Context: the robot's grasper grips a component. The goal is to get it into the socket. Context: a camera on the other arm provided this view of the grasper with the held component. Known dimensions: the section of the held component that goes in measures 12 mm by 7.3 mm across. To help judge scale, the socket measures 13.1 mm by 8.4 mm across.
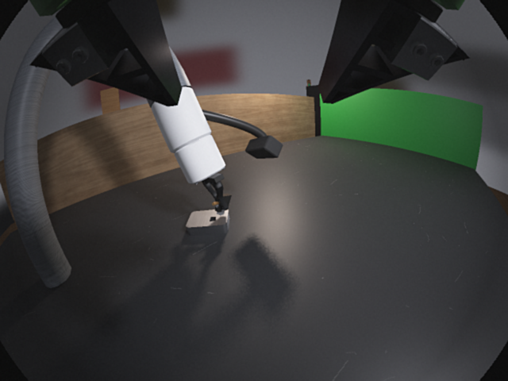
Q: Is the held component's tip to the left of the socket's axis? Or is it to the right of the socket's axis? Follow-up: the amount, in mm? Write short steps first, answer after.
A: Leading end at [220, 214], socket at [212, 218]
Gap along the axis ≈ 4.8 mm
Pushed straight in, it lands at [221, 216]
Its miss has a component of 8.4 px to the right
Scale that way ≈ 0.69 px/mm
Offset = 8.4 / 0.69 = 12.2 mm
Final answer: right, 12.2 mm
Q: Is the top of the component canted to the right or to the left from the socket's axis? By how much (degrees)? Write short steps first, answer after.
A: Leading end at [220, 214]
20 mm back along its center line: [223, 201]
If it were straight, that would be at [218, 201]
The difference has a component of 5.0 px to the right
At about 0.71 px/mm, that's 5.0 / 0.71 = 7.0 mm
Its top leans asin(7.0 / 20) = 20° that way, so its leading end points to the left
Final answer: right, 20 degrees
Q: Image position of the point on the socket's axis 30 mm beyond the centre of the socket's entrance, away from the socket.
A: [208, 200]
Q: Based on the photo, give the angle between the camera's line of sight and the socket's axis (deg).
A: 60 degrees
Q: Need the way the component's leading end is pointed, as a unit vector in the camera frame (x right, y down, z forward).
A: [-0.23, 0.95, 0.20]
